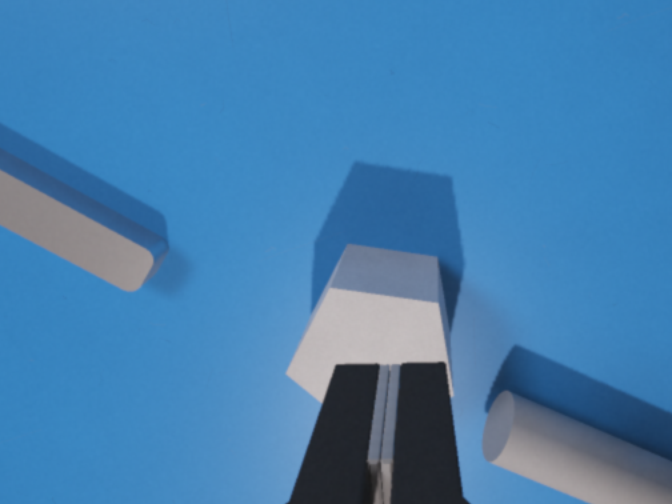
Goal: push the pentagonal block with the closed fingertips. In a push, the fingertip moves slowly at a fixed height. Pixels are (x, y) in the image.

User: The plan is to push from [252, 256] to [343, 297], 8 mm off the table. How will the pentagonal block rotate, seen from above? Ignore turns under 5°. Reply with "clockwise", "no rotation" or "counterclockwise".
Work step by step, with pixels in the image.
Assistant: In the image, it goes mostly right.
The center of mass is at [379, 330]. Projected to the push's height, it's at [382, 315].
The push's line passes through the center of mass.
Pushing right, through the center of mass, slides it with almost no turn.
Answer: no rotation
